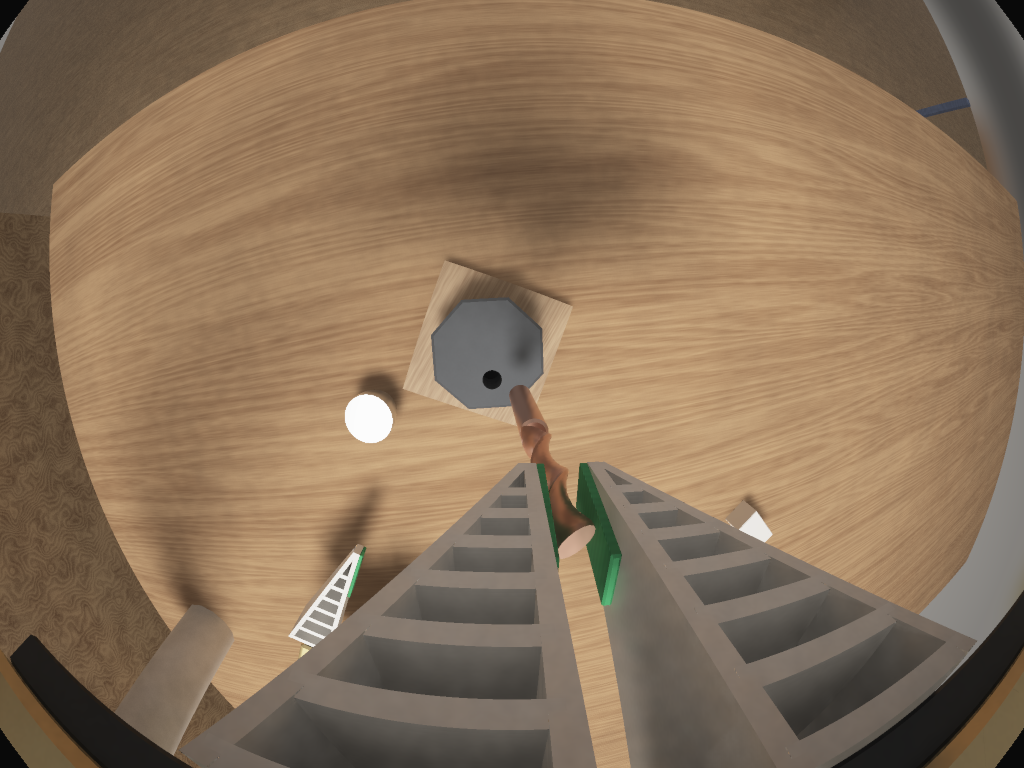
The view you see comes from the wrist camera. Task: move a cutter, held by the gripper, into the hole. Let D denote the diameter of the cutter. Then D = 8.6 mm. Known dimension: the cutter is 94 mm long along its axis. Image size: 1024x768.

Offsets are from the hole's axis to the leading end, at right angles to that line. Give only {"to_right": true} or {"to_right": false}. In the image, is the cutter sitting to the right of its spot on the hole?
{"to_right": true}
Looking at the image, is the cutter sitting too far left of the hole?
No
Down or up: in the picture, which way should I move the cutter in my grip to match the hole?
up
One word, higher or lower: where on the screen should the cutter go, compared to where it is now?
higher
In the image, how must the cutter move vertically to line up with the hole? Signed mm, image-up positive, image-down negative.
+0.8 mm
